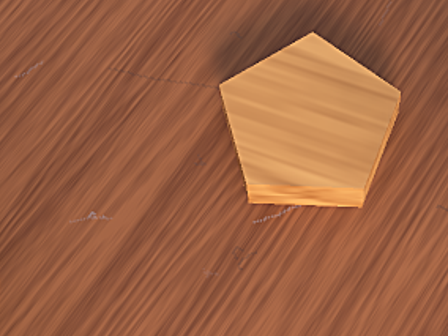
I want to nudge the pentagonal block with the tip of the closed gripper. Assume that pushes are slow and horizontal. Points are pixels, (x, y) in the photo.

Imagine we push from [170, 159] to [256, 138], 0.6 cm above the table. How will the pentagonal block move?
It slides along with almost no turn.
